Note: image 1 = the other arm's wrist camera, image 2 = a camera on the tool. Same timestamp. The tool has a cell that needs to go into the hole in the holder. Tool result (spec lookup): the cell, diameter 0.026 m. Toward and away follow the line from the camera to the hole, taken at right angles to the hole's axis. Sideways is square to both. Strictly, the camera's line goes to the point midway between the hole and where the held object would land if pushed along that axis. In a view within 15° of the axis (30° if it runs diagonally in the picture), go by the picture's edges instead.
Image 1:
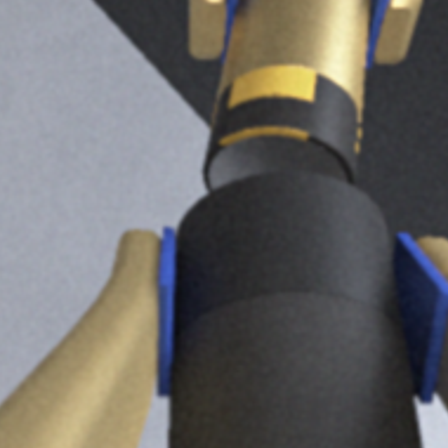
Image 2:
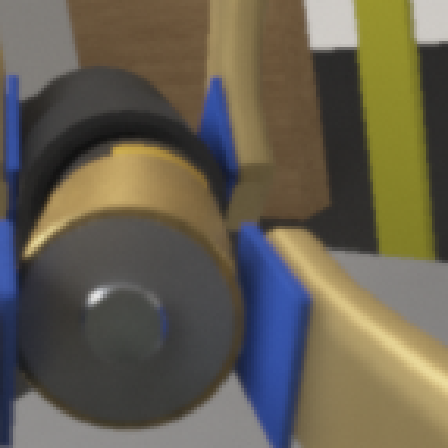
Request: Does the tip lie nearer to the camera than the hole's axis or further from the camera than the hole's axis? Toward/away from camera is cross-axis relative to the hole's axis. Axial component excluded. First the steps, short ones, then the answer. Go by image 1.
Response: Image 1: tip at [276, 183], hole at [278, 245]
Image 2: tip at [132, 222], hole at [122, 213]
Let g be the gap along the axis, d the offset away from image 1's camera, and s the offset to the right in image 1
s ≈ 0.4 mm
In image 1 it looks 10.5 mm out along the axis: 0.78 g - 0.63 d = 10.5
In image 2 it looks 1.9 mm out along the axis: 0.31 g + 0.78 d - 0.54 s = 1.9
Solving: g = 11.8 mm, d = -2.0 mm
=> nearer
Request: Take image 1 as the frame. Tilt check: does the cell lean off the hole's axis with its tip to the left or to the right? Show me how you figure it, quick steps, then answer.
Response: Tip at [276, 183]
30 mm back along its center line: [294, 61]
If it were straight, that would be at [268, 69]
The difference has a component of 26.1 px to the right
At about 5.31 px/mm, that's 26.1 / 5.31 = 4.9 mm
Its rear end leans asin(4.9 / 30) = 9° that way, so its tip points to the left
=> left
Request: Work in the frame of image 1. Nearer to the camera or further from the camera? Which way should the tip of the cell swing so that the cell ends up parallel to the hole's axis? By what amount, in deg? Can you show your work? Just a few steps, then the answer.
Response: Tip at [276, 183]
30 mm back along its center line: [294, 61]
If it were straight, that would be at [268, 69]
The difference has a component of 6.4 px nearer to the camera
At about 4.27 px/mm, that's 6.4 / 4.27 = 1.5 mm
Its rear end leans asin(1.5 / 30) = 3° that way, so its tip points further from the camera
=> nearer, 3°
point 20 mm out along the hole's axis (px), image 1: [272, 158]
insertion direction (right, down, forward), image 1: [-0.02, 0.82, -0.57]
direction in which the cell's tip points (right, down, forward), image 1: [-0.18, 0.85, -0.50]
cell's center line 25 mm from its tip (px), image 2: [128, 264]
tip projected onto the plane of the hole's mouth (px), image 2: [123, 201]
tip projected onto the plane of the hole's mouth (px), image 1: [280, 237]
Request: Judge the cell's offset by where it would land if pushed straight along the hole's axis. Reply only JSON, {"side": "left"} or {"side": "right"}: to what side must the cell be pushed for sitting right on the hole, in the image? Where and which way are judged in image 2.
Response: {"side": "left"}
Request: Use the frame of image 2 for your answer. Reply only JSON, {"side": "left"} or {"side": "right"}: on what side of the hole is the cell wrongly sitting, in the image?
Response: {"side": "right"}
